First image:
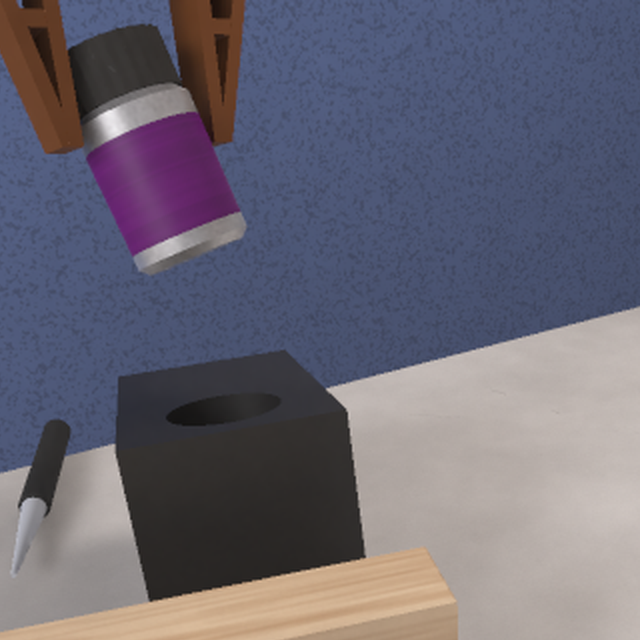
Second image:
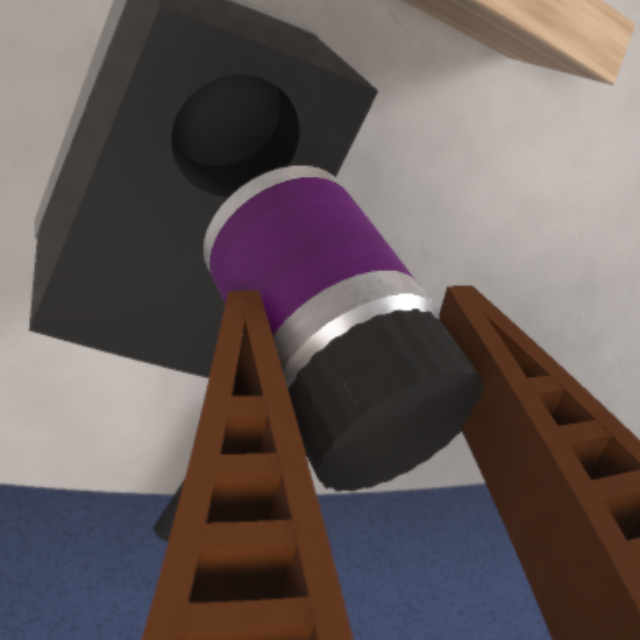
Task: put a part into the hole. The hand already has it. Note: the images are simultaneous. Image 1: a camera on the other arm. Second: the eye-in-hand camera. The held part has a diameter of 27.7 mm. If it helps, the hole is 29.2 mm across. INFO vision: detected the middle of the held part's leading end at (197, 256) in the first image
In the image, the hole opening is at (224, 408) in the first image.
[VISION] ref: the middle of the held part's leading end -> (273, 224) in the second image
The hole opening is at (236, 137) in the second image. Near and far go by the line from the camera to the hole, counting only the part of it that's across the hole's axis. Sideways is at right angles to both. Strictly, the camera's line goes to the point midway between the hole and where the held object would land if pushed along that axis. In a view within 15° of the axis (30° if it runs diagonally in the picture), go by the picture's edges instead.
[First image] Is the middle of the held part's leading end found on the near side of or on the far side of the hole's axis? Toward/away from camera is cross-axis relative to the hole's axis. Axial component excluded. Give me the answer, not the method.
far side
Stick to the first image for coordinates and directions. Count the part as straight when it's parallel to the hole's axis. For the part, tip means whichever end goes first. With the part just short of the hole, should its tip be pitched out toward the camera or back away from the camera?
Back away from the camera
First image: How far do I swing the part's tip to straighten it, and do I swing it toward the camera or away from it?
5°, away from the camera
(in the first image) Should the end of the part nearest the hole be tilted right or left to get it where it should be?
left
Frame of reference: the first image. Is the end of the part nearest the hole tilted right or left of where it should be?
right
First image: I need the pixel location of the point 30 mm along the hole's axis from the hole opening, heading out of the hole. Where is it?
(202, 288)
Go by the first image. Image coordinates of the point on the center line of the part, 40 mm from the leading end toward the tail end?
(119, 86)
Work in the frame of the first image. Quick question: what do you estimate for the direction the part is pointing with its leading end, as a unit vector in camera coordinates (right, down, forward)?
[0.37, 0.88, 0.29]
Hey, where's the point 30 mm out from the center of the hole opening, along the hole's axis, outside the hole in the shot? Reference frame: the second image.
(267, 198)
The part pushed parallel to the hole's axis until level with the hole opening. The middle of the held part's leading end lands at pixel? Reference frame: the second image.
(233, 143)
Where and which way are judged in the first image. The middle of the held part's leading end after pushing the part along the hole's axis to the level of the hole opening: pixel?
(224, 407)
